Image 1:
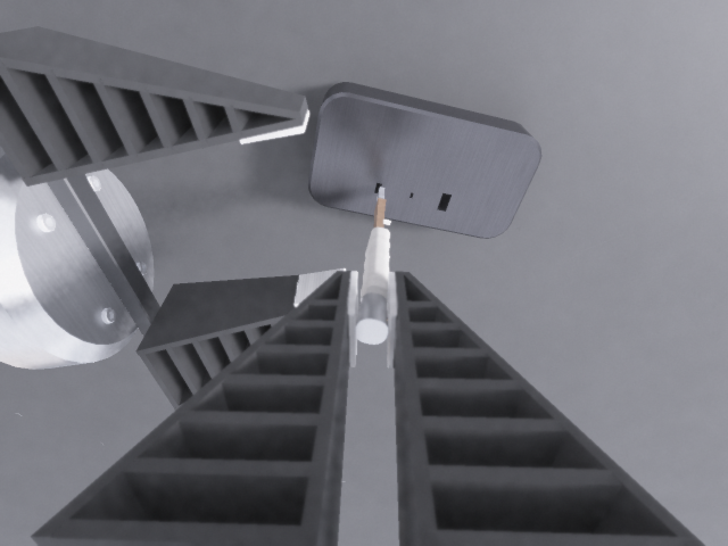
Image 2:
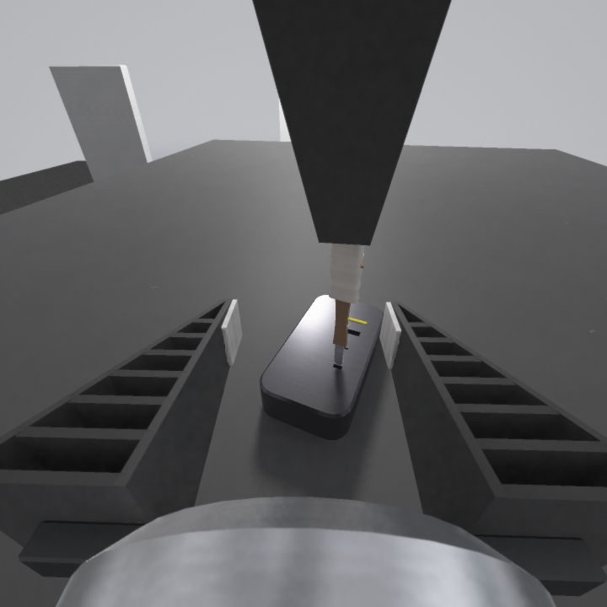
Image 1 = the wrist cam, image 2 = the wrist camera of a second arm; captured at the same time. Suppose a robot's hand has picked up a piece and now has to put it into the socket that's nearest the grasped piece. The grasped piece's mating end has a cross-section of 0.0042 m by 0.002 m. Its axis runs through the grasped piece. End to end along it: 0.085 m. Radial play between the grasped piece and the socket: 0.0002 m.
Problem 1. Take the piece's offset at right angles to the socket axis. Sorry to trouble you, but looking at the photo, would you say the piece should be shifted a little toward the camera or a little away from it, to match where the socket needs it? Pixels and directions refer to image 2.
toward
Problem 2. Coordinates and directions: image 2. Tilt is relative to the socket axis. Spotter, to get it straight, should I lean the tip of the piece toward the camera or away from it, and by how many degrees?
Toward the camera, 3°
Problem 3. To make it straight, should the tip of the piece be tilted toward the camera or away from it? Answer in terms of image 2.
The tip should be tilted 3° toward the camera.
